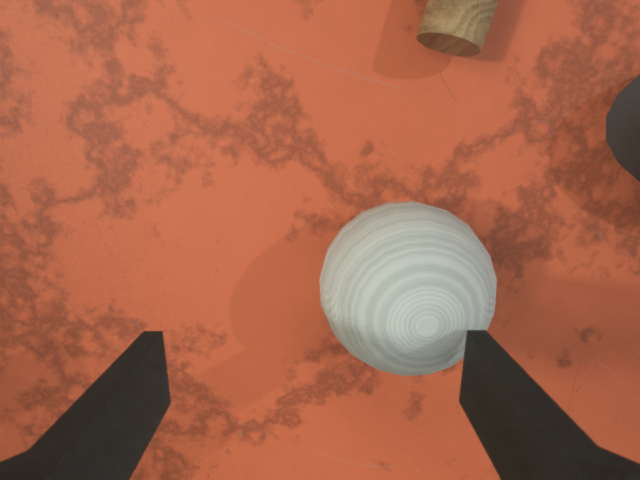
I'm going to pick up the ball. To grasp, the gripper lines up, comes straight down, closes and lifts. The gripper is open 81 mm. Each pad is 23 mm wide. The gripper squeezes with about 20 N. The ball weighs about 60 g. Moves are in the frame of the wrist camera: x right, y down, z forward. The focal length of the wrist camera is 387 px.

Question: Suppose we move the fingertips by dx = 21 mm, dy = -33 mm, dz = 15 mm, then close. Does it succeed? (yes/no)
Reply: yes

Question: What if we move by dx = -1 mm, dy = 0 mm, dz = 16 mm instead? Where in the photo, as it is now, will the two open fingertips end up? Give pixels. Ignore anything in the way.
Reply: (182, 351) and (440, 350)

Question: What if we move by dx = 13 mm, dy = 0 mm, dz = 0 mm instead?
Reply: (213, 368) and (508, 367)

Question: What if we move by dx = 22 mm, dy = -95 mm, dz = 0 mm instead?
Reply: (246, 19) and (541, 21)
